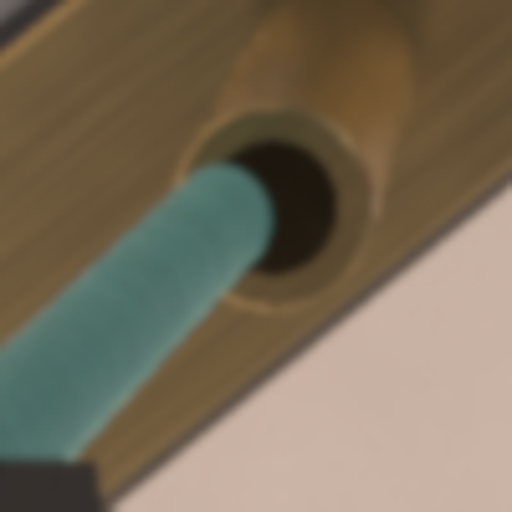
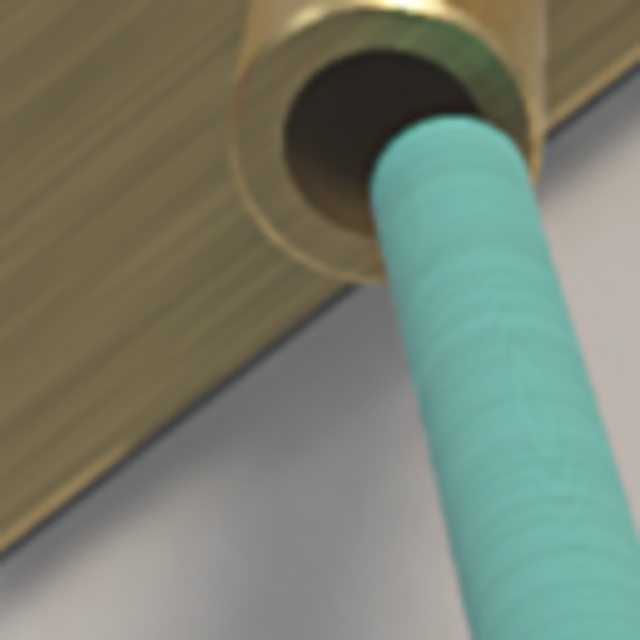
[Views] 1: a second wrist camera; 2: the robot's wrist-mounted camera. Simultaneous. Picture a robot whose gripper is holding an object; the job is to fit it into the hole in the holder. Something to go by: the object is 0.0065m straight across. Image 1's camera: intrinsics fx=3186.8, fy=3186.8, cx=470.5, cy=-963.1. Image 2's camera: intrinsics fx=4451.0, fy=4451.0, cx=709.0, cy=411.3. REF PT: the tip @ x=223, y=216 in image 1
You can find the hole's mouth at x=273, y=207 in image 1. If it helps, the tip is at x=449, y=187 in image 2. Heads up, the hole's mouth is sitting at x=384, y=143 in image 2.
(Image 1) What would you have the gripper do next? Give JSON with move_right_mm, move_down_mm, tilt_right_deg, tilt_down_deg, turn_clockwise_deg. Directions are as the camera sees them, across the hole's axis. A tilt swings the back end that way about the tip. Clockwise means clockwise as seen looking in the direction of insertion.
{"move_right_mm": 2.8, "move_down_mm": 0.4, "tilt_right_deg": 7, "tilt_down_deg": 0, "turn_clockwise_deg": 0}
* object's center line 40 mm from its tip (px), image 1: x=35, y=403
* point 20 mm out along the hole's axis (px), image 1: x=238, y=289
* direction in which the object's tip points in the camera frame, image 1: [0.17, 0.12, 0.98]
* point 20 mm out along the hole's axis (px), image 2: x=363, y=338
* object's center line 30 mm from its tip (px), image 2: x=534, y=504
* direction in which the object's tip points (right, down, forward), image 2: [-0.15, -0.42, 0.90]
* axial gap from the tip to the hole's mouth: 4.0 mm
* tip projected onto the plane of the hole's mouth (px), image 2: x=452, y=151
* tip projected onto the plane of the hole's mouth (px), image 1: x=230, y=200
